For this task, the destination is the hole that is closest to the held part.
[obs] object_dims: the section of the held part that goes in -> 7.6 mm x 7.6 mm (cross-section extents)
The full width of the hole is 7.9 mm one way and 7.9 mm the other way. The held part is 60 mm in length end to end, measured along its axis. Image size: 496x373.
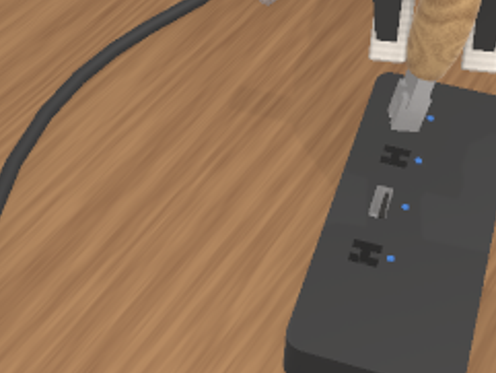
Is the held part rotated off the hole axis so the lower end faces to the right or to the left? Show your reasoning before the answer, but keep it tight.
Lower end at [402, 121]
30 mm back along its center line: [437, 35]
If it were straight, that would be at [421, 30]
The difference has a component of 16.4 px to the right
At about 4.07 px/mm, that's 16.4 / 4.07 = 4.0 mm
Its top leans asin(4.0 / 30) = 8° that way, so its lower end points to the left
=> left
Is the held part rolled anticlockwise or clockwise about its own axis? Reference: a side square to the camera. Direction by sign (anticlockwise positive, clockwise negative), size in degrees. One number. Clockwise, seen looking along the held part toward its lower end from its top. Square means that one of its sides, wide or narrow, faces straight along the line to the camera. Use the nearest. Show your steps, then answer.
Across its lower end, its midline runs from [389, 120] to [415, 122]
Square to the camera, that would run from [389, 116] to [415, 126]
So it's rolled about 23° anticlockwise
=> 23
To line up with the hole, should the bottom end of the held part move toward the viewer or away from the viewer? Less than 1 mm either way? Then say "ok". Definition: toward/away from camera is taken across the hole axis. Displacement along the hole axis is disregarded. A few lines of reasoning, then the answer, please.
Lower end at [402, 121], hole at [395, 155]
Gap along the axis ≈ 19.1 mm
Pushed straight in, it lands at [392, 170]
Its miss has a component of 15.1 px toward the viewer
Scale that way ≈ 2.38 px/mm
Offset = 15.1 / 2.38 = 6.3 mm
=> away
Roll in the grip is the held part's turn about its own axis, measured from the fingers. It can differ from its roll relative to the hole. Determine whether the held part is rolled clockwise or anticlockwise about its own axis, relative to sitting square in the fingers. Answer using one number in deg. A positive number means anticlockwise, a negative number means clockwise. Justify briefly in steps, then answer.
Across its lower end, its midline runs from [389, 120] to [415, 122]
Square in the fingers, that would run from [389, 117] to [415, 125]
So it's rolled about 20° anticlockwise
=> 20
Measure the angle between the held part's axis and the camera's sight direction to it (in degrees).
49°
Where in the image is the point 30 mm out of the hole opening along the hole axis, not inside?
[411, 75]
